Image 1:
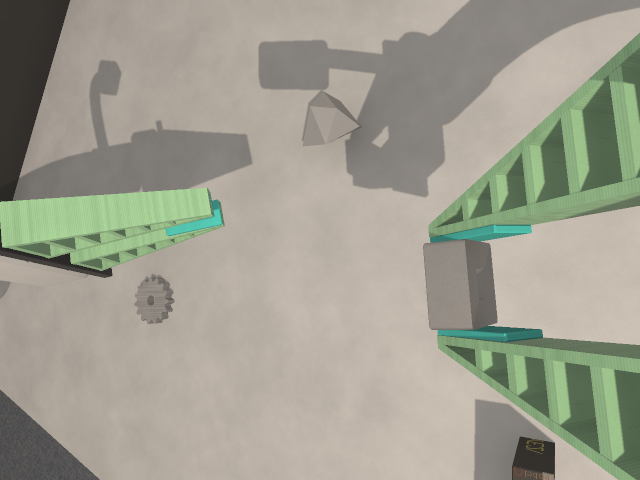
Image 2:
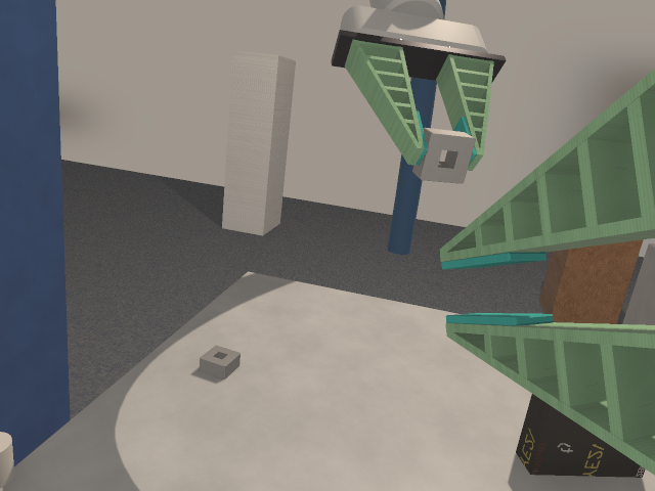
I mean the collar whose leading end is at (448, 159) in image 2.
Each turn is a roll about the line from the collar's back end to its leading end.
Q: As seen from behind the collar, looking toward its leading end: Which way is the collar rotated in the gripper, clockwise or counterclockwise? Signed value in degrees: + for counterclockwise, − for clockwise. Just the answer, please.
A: 0
